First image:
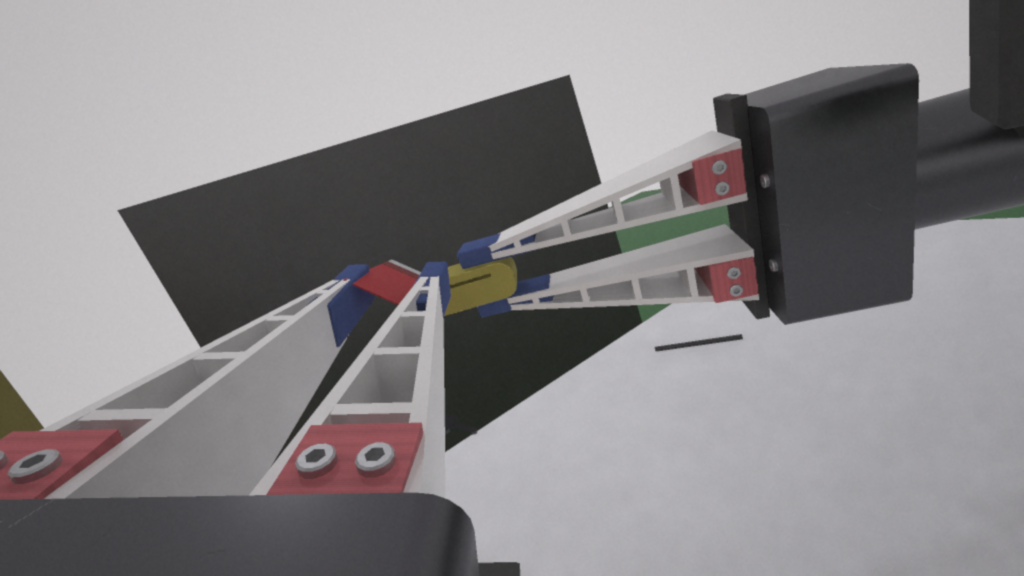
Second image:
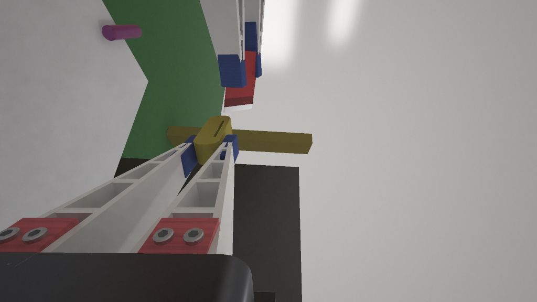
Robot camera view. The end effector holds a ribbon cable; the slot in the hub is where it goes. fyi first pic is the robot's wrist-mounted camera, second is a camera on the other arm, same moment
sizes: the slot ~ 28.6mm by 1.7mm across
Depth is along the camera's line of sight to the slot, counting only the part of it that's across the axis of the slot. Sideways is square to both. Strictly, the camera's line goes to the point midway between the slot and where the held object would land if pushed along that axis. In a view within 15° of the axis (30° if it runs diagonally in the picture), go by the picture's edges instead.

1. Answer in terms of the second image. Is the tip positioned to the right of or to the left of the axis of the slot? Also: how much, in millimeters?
right, 15.5 mm
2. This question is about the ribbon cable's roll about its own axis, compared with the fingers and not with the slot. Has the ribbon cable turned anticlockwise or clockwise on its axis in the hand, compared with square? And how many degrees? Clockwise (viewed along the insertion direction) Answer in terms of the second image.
clockwise, 25°
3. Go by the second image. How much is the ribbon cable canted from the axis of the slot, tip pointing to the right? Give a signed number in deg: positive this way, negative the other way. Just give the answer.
-12
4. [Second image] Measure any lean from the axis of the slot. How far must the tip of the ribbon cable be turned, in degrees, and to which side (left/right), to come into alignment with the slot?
12 degrees, right
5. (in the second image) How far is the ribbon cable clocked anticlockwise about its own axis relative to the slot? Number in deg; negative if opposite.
-39
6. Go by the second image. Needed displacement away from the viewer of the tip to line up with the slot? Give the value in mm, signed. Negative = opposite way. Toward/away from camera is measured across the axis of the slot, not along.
-9.4
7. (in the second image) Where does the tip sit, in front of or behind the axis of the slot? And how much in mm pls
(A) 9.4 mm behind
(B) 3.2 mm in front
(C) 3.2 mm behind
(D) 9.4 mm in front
A
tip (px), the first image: [420, 273]
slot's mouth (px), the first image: [460, 284]
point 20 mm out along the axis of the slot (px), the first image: [454, 302]
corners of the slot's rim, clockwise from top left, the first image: [431, 291], [489, 273], [491, 276], [432, 294]
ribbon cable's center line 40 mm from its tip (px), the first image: [381, 295]
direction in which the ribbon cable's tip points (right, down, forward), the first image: [0.14, -0.22, 0.97]
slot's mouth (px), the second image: [219, 127]
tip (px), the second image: [238, 110]
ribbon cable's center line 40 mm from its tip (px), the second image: [244, 53]
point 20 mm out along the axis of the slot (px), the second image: [214, 100]
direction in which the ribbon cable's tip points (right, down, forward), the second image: [-0.16, 0.88, 0.44]
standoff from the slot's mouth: 8.3 mm
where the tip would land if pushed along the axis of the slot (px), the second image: [239, 120]
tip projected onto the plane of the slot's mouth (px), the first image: [424, 266]
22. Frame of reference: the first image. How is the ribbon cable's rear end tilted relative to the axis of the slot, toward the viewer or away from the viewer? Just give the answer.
toward
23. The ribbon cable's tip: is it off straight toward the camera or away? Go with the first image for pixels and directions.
Away, by 6°.
